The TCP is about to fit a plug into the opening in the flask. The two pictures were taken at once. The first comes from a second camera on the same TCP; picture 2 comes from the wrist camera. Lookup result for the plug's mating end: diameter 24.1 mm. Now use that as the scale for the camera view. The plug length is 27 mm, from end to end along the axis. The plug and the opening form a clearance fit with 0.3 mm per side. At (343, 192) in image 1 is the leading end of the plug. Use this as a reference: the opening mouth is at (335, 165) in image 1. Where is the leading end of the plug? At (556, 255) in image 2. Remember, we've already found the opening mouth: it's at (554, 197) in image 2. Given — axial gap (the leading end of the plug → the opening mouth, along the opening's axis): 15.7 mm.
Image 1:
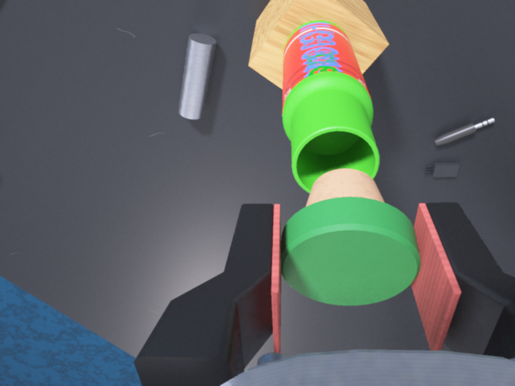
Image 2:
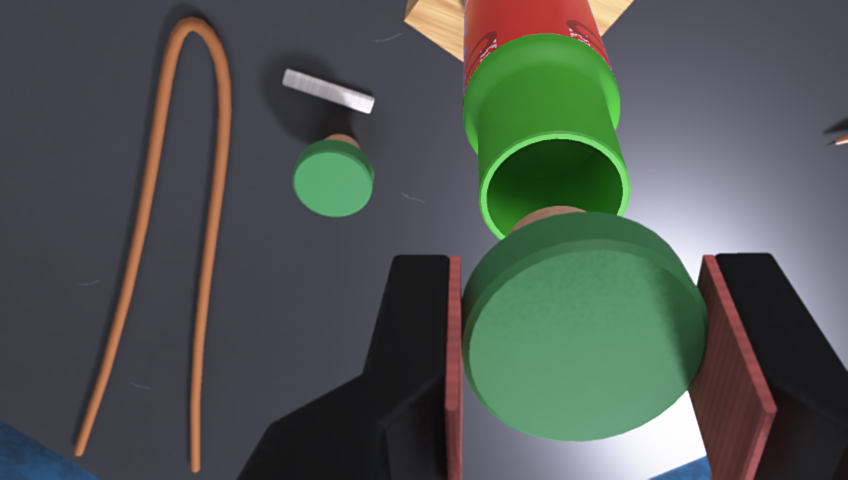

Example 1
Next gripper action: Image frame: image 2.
Swing the plug's tail end 4° left and 8° to the far side, pivoting on its leading end. Shift the plug 1.1 mm right and 0.9 mm to the near side. Then guide it straight in.
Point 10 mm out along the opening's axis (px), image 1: (338, 183)
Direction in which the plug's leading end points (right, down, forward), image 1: [0.09, -0.72, 0.69]
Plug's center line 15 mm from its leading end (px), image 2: (571, 304)
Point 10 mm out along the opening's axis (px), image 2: (559, 230)
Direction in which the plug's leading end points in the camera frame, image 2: [0.01, -0.46, 0.89]
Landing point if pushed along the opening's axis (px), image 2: (548, 202)
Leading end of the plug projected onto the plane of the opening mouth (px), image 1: (338, 162)
